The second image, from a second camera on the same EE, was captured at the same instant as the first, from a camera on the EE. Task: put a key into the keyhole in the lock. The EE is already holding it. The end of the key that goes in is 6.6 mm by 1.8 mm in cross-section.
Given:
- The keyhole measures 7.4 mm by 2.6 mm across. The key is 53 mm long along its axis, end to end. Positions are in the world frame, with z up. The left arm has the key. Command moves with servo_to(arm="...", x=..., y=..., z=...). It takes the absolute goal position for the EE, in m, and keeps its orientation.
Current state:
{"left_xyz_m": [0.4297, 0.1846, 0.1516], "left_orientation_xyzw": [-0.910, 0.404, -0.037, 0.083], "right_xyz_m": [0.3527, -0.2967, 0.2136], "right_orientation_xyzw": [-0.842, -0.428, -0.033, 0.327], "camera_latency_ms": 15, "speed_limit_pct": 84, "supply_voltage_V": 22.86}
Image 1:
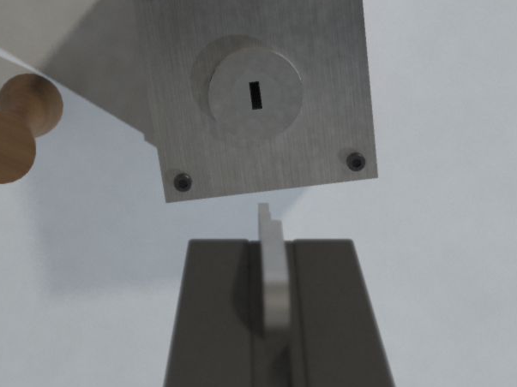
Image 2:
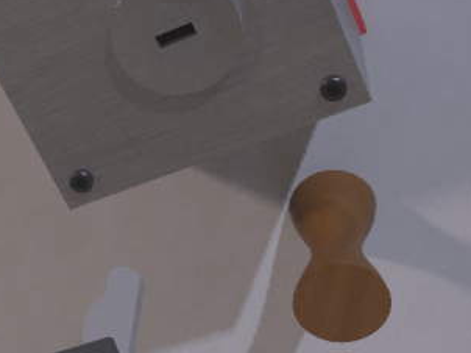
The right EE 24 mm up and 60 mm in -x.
servo_to(arm="right", x=0.2927, y=-0.2967, z=0.2376)
